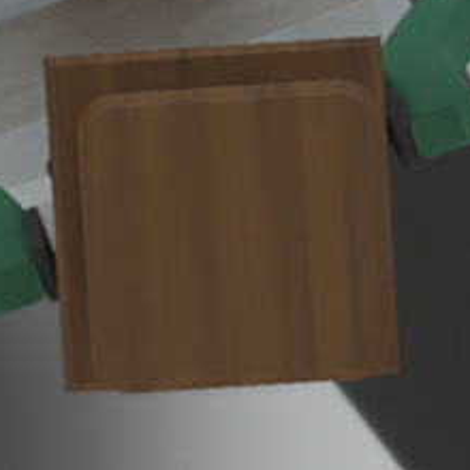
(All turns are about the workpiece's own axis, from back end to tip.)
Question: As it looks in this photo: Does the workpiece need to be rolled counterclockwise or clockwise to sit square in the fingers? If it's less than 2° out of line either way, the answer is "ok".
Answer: counterclockwise
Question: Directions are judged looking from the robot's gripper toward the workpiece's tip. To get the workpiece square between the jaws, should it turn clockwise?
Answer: yes
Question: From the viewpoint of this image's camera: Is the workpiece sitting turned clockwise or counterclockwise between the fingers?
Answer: clockwise
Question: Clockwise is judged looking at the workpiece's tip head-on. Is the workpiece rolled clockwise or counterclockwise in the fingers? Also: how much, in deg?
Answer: clockwise, 17°
